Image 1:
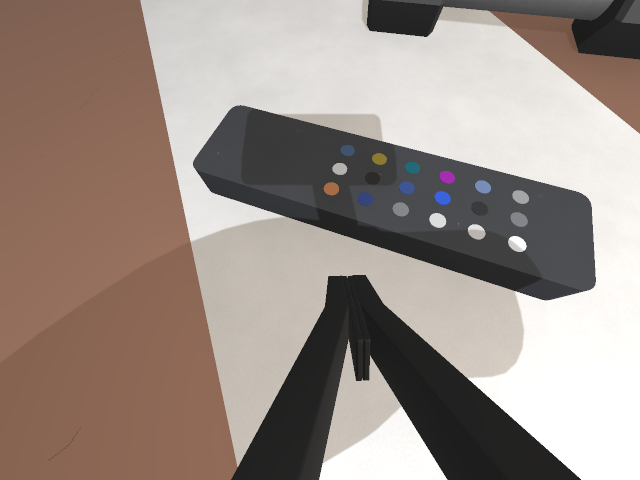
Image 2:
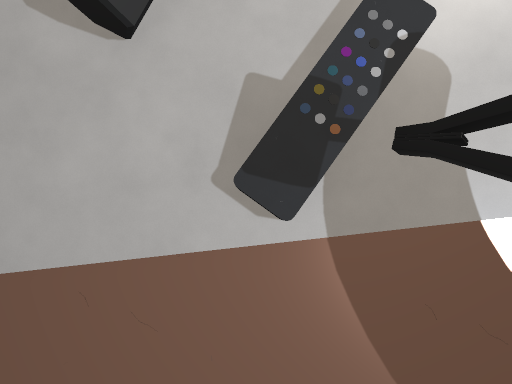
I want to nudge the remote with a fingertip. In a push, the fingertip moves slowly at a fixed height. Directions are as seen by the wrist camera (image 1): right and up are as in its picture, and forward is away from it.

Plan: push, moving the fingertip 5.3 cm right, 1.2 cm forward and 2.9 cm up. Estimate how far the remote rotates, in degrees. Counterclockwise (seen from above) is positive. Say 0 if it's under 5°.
15

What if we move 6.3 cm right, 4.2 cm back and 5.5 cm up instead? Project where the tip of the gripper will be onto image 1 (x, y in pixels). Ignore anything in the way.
(616, 102)
